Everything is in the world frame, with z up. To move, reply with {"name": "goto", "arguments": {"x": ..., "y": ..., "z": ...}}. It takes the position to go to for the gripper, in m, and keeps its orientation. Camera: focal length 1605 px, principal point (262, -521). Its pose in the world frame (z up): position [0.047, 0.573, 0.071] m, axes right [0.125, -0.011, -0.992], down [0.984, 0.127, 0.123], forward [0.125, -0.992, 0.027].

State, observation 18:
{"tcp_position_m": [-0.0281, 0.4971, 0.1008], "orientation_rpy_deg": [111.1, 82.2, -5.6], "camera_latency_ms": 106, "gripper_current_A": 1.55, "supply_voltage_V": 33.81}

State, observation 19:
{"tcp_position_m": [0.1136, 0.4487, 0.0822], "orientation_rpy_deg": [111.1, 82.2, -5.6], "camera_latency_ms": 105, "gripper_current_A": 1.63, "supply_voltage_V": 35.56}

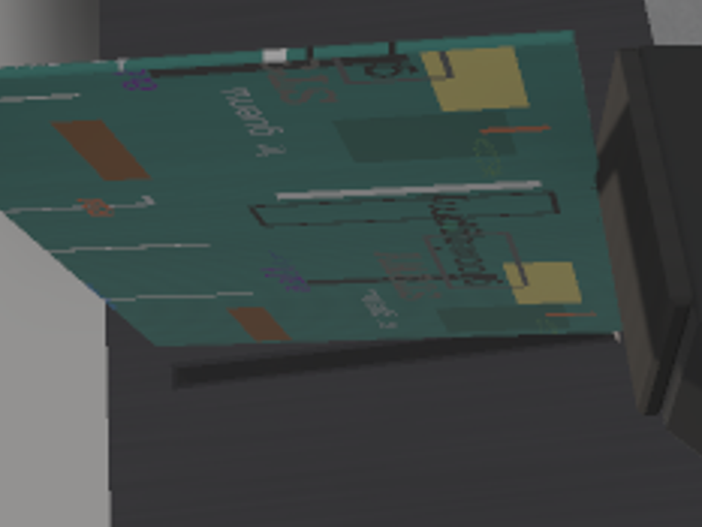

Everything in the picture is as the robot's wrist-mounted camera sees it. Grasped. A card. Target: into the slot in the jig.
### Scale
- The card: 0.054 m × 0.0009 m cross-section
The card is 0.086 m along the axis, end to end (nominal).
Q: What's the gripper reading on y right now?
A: 0.4487

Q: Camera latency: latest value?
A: 105 ms
